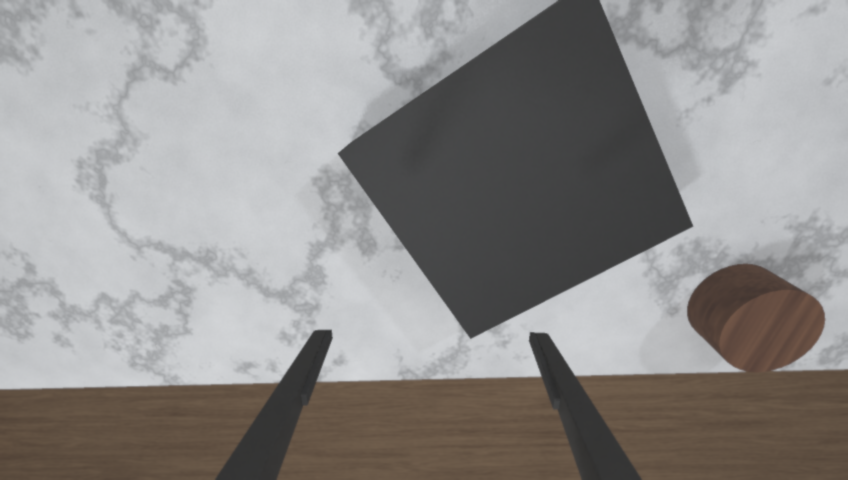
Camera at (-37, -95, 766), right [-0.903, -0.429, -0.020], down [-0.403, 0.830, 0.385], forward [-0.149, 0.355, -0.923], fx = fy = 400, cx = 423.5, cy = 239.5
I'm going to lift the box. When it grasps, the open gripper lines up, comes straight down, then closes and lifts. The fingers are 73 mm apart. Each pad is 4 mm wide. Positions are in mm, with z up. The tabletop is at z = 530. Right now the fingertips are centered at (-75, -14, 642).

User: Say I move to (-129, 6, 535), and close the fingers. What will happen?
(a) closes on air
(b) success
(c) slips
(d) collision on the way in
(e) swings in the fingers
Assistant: c

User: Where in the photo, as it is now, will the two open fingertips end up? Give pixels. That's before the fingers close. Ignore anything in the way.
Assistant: (435, 287) and (547, 288)
